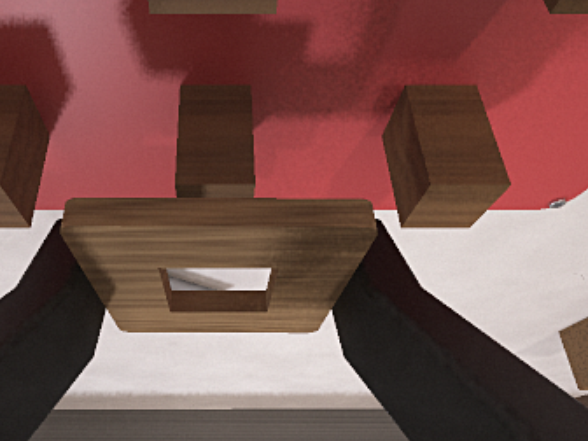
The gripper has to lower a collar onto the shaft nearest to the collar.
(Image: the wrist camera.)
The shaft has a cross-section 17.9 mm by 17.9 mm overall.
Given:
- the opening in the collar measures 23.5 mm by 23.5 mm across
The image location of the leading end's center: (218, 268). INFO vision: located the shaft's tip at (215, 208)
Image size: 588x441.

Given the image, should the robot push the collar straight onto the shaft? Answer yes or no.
Yes. It's lined up and straight, so guide it straight on.
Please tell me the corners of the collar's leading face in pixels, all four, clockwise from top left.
(61, 196), (376, 197), (314, 312), (122, 312)
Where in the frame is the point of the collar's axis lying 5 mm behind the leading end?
(218, 289)
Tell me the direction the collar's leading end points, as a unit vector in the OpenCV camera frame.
[0.00, -0.90, 0.43]
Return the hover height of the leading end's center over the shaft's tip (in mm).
16.1 mm
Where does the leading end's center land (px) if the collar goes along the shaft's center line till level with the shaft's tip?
(218, 209)
